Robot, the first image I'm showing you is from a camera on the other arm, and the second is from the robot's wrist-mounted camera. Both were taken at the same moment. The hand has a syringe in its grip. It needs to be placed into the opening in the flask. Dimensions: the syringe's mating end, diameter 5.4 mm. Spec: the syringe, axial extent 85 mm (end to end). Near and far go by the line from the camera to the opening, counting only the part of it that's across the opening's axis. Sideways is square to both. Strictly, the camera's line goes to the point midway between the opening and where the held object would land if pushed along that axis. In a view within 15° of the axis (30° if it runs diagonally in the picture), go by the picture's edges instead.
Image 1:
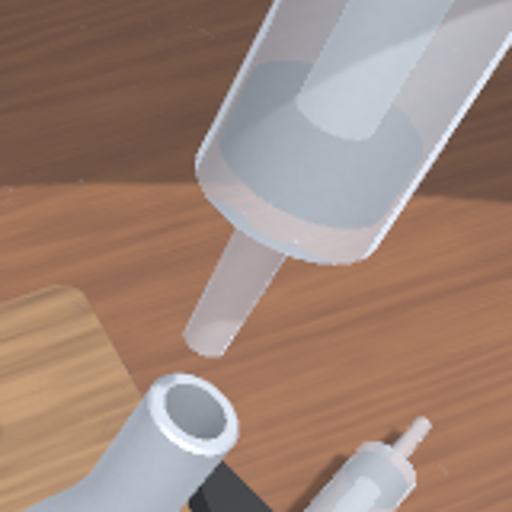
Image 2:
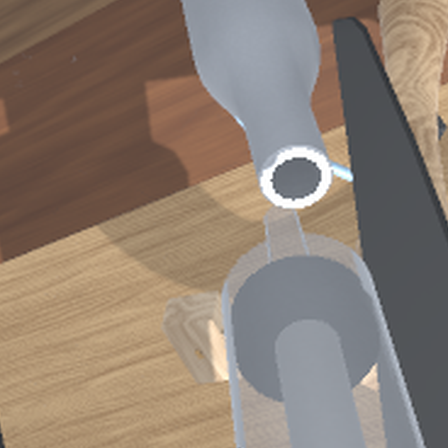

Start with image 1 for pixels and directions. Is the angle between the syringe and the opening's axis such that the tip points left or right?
right

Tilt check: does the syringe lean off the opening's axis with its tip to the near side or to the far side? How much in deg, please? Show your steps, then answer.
Tip at (204, 341)
30 mm back along its center line: (344, 97)
If it were straight, that would be at (364, 120)
The difference has a component of 10.2 px to the far side
At about 6.16 px/mm, that's 10.2 / 6.16 = 1.7 mm
Its back end leans asin(1.7 / 30) = 3° that way, so its tip points to the near side
So: near side, 3 deg

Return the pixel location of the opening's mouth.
(195, 411)

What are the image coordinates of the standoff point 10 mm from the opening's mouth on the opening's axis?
(239, 353)

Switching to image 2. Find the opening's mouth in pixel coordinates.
(296, 178)

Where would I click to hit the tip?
(281, 218)

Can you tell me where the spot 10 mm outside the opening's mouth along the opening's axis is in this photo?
(309, 220)

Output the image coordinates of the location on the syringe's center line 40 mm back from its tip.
(321, 416)

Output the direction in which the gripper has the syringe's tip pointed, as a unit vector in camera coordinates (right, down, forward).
[-0.06, -0.45, 0.89]

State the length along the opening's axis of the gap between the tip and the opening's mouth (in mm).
9.6 mm

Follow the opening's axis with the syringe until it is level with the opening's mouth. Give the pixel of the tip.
(270, 178)

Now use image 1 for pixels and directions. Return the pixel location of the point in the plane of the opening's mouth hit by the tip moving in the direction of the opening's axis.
(163, 396)

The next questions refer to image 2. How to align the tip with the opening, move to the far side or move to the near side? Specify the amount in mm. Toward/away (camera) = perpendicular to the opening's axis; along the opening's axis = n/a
far side, 1.2 mm

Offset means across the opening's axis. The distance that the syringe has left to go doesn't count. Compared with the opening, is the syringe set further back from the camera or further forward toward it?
Further forward
